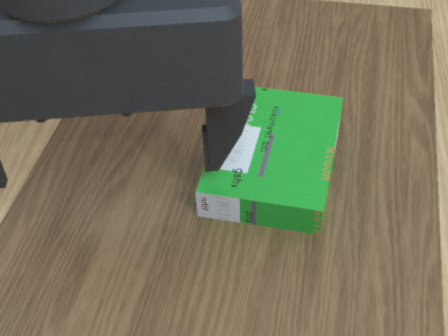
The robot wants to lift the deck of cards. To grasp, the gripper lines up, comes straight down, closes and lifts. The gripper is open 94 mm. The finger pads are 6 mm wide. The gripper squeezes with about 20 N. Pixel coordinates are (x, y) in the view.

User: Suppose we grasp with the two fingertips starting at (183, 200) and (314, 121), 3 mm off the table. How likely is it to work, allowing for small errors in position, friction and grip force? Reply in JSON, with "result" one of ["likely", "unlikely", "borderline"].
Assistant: {"result": "unlikely"}
